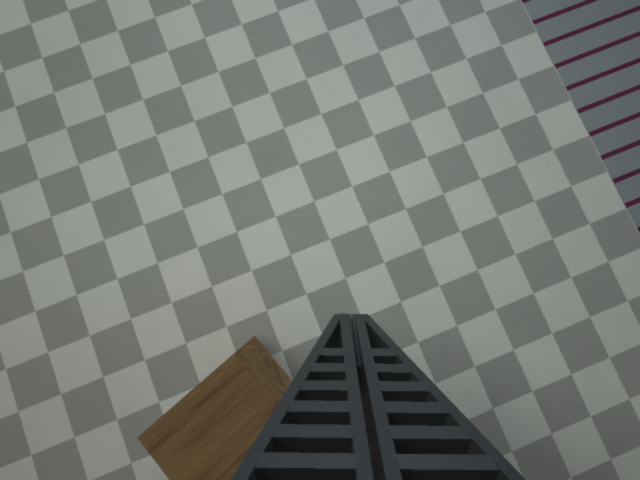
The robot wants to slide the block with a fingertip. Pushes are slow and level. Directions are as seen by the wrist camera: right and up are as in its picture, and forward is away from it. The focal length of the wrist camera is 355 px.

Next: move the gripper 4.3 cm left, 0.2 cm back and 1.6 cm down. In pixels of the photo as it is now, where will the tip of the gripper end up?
(201, 383)

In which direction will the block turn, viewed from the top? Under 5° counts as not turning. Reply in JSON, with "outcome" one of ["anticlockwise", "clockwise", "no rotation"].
{"outcome": "anticlockwise"}
